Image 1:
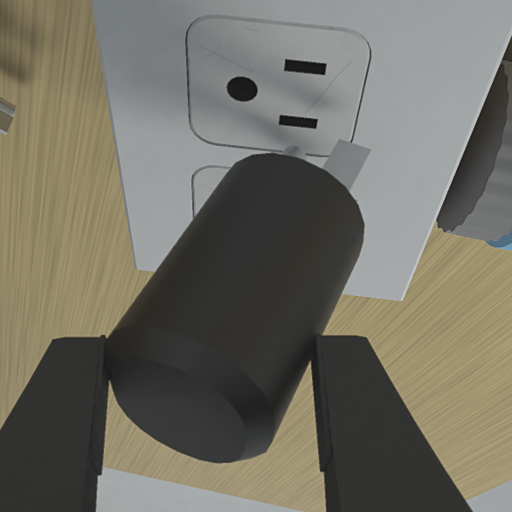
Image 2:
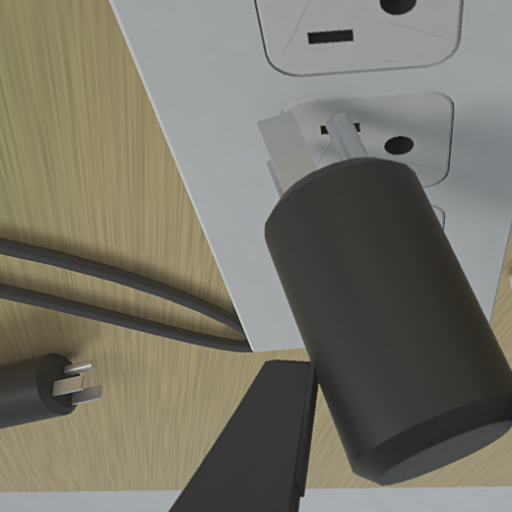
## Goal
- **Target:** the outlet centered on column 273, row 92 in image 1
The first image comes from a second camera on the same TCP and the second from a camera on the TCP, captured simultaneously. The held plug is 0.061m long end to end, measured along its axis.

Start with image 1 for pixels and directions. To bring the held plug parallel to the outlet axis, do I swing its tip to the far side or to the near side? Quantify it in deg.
Near side, 7°

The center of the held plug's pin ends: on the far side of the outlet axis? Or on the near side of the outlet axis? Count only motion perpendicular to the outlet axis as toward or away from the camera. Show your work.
Image 1: tip at (323, 163), outlet at (273, 92)
Image 2: tip at (305, 129), outlet at (368, 148)
Let g be the gap along the axis, d the offset away from image 1's camera, and s the offset to the right in image 1
s ≈ 10.9 mm
In image 1 it looks 11.8 mm out along the axis: 0.64 g + 0.76 d - 0.05 s = 11.8
In image 2 it looks -4.2 mm out along the axis: 0.78 g - 0.62 d = -4.2
Solving: g = 4.5 mm, d = 12.4 mm
Final answer: Far side

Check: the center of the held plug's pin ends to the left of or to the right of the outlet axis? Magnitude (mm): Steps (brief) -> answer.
Tip at (323, 163), outlet at (273, 92)
Gap along the axis ≈ 4.5 mm
Pushed straight in, it lands at (325, 147)
Its miss has a component of 57.0 px right
Scale that way ≈ 5.24 px/mm
Offset = 57.0 / 5.24 = 10.9 mm
Final answer: Right, 10.9 mm

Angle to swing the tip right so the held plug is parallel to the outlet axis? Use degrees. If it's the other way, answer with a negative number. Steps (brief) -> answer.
Tip at (323, 163)
50 mm back along its center line: (212, 354)
If it were straight, that would be at (305, 396)
The difference has a component of 96.9 px left
At about 6.54 px/mm, that's 96.9 / 6.54 = 14.8 mm
Its rear end leans asin(14.8 / 50) = 17° that way, so its tip points right
Final answer: -17
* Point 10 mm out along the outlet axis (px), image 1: (268, 130)
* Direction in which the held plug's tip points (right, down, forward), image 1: [0.41, -0.69, 0.60]
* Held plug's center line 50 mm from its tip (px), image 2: (415, 384)
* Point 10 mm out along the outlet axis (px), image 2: (372, 189)
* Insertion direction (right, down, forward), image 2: [-0.07, -0.86, 0.51]
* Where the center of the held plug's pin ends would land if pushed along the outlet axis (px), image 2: (305, 110)
